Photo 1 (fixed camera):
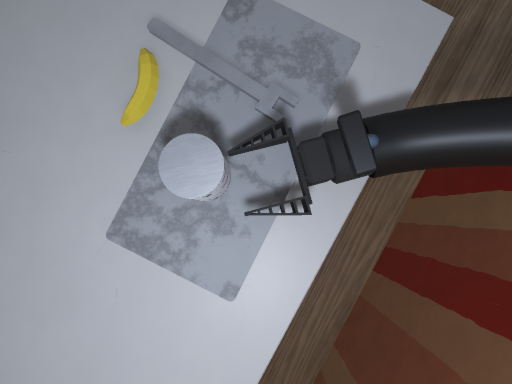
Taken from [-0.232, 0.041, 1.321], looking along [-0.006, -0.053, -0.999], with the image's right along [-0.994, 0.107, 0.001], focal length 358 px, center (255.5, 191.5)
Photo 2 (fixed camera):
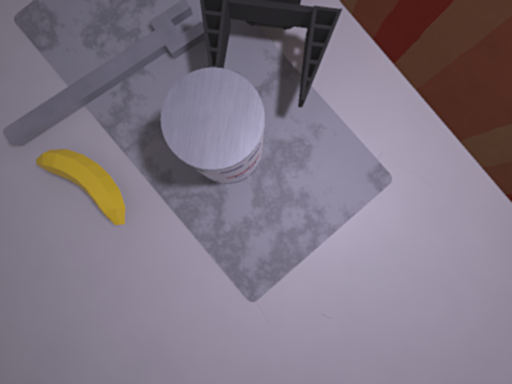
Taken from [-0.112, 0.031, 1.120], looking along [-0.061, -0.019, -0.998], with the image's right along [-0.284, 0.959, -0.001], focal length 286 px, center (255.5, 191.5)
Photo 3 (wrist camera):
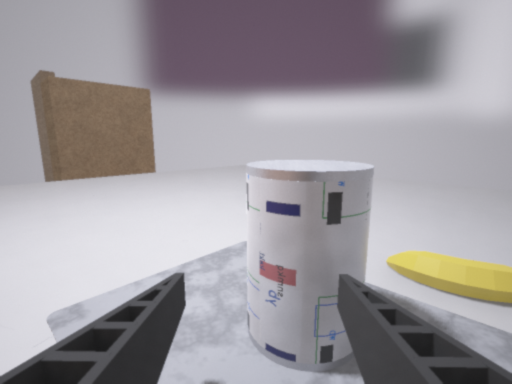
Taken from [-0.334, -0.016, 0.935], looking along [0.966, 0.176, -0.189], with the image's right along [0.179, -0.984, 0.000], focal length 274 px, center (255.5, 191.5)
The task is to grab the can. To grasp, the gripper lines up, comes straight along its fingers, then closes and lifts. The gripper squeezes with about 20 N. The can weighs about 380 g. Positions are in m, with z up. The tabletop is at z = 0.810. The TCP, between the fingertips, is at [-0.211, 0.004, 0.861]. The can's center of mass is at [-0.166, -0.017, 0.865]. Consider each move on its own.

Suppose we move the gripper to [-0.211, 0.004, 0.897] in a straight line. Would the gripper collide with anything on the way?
No

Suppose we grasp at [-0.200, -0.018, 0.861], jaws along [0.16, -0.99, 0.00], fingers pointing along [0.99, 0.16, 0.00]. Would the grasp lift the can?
No

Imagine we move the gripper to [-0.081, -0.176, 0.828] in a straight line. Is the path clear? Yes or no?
No
